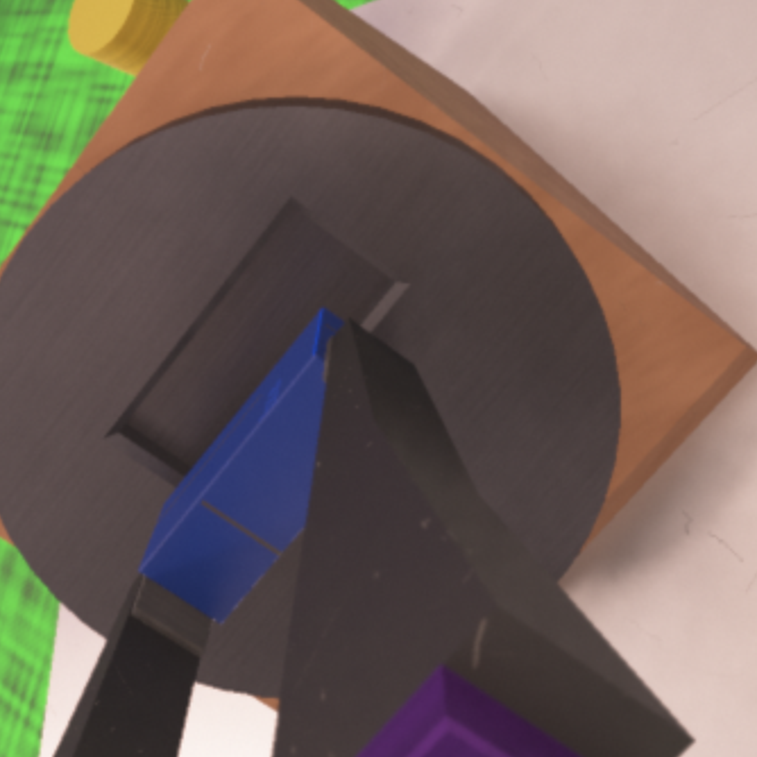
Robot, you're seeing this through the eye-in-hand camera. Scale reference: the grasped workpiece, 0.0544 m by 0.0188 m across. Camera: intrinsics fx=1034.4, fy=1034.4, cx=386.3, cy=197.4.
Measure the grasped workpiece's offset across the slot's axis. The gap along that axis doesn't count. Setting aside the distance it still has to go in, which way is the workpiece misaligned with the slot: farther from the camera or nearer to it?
Farther

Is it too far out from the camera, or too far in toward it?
Too far out from the camera, 12 mm.

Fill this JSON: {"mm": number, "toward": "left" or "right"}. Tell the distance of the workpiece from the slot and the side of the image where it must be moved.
{"mm": 8, "toward": "left"}

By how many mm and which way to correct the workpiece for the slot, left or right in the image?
8 mm left
